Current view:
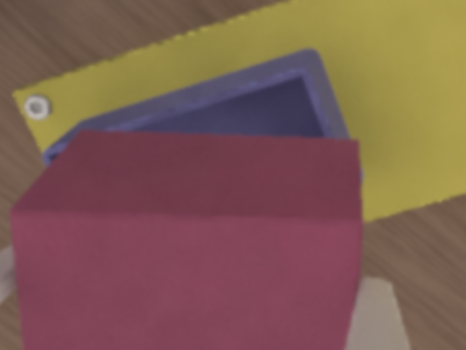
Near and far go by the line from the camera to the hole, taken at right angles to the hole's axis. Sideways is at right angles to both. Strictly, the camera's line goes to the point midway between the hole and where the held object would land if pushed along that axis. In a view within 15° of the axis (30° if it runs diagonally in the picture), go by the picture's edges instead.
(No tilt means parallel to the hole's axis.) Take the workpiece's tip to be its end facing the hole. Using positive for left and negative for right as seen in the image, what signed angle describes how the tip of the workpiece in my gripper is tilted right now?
5°

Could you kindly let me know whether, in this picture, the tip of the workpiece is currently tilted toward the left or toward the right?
The tip is tilted toward the left.

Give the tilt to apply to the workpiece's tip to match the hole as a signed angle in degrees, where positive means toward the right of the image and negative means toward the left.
+5°

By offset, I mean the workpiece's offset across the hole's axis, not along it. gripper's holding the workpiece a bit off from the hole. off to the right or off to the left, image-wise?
to the right

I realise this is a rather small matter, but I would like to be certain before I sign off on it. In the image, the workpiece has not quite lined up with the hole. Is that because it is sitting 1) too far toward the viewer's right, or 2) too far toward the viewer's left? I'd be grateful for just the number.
1

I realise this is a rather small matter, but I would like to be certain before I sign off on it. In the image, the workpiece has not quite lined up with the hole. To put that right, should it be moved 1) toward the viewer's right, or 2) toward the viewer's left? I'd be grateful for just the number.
2

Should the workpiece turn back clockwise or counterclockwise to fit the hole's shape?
counterclockwise

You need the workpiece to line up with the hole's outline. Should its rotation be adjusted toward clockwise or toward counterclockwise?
It should be adjusted toward counterclockwise.

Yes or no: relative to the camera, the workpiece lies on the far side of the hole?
No
